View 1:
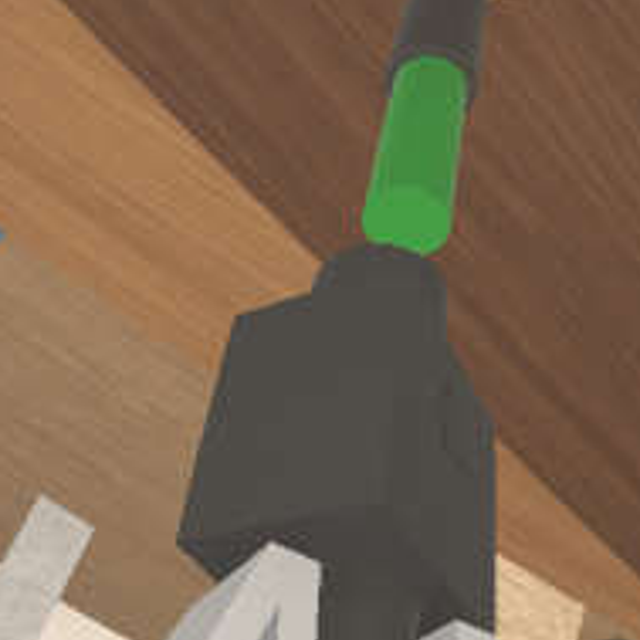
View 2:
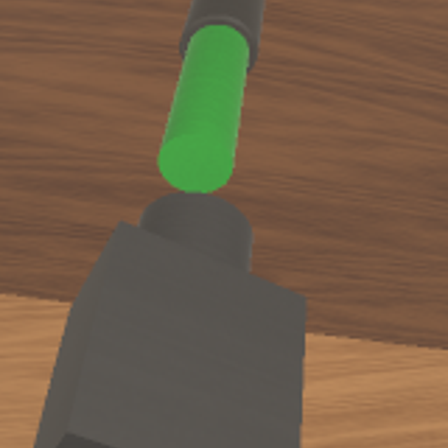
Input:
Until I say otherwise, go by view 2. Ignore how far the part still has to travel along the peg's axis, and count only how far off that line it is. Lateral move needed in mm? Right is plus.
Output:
-1.7 mm
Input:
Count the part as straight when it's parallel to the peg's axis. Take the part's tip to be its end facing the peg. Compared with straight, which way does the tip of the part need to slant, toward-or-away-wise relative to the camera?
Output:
Away from the camera
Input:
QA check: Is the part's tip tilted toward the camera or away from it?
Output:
The tip is tilted 3° toward the camera.
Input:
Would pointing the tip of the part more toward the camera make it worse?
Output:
Yes
